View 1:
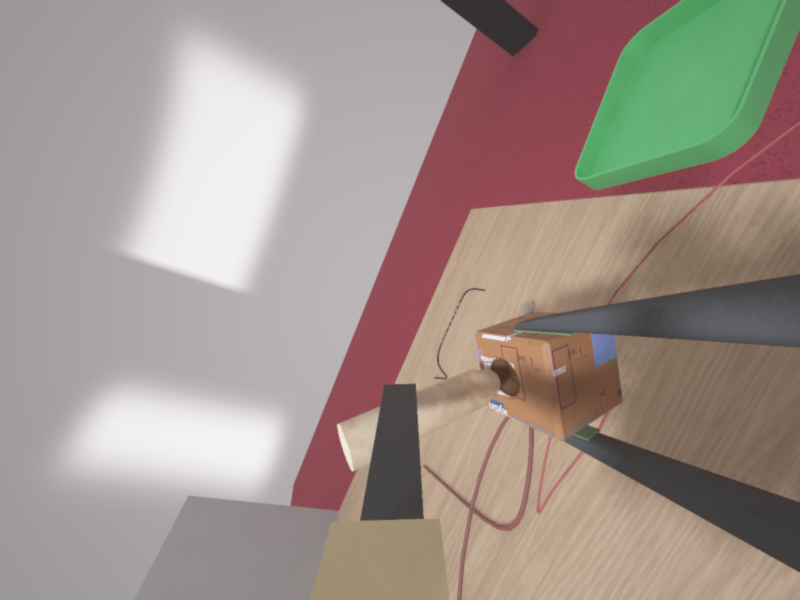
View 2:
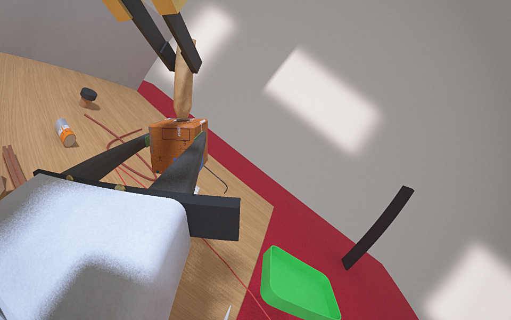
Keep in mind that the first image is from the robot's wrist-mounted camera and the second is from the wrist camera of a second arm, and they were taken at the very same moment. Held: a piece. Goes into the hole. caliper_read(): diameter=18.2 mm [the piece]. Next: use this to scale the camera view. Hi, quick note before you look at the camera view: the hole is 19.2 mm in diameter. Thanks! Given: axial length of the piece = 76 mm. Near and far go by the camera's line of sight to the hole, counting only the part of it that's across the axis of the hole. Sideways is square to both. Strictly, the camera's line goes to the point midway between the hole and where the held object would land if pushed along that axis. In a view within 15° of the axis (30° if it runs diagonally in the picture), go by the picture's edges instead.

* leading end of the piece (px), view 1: [493, 380]
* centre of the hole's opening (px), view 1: [502, 378]
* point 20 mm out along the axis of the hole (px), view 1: [469, 392]
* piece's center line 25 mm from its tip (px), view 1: [452, 398]
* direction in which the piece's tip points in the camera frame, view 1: [0.88, -0.24, 0.42]
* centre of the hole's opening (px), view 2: [182, 120]
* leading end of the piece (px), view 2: [182, 118]
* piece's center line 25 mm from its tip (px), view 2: [183, 92]
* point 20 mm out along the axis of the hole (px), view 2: [182, 98]
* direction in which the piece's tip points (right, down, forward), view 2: [-0.07, 0.94, 0.32]
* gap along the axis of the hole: 1.3 mm
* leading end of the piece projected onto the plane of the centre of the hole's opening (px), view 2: [182, 119]
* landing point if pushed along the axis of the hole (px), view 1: [495, 379]
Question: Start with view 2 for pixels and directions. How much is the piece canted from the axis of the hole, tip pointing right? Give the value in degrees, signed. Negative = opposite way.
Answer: 0.0
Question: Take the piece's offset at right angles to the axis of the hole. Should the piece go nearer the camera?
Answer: Yes
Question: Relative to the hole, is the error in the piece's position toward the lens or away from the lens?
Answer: Away from the lens
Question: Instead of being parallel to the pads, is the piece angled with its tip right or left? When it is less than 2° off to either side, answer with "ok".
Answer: right
